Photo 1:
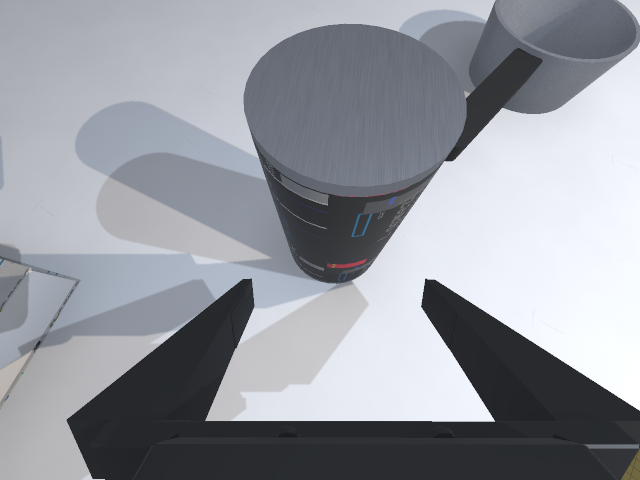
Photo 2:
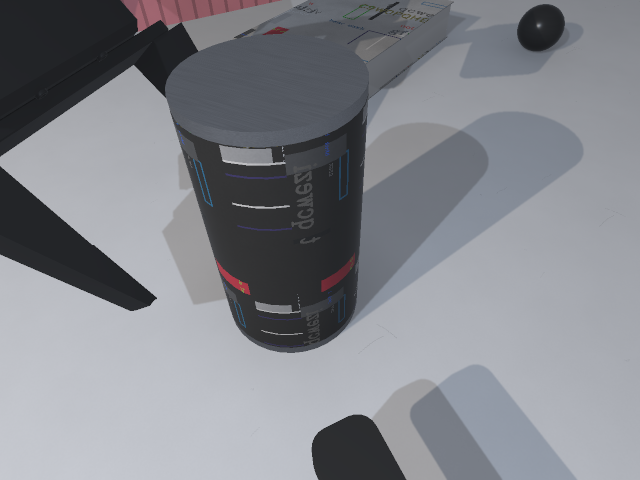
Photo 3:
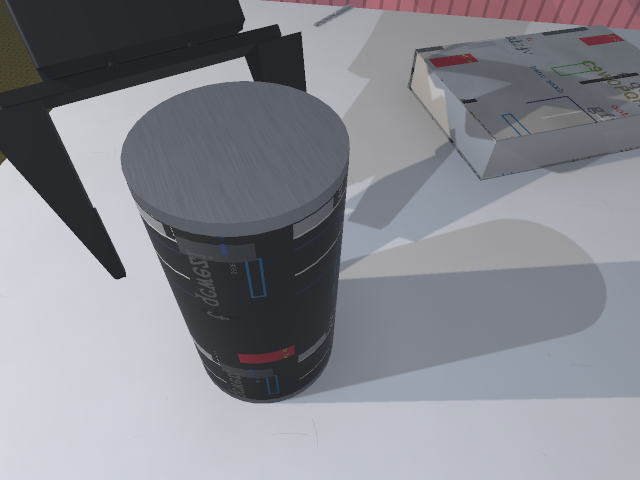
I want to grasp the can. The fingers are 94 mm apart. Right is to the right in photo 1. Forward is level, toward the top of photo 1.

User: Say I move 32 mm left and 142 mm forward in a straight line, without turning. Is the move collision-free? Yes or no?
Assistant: No
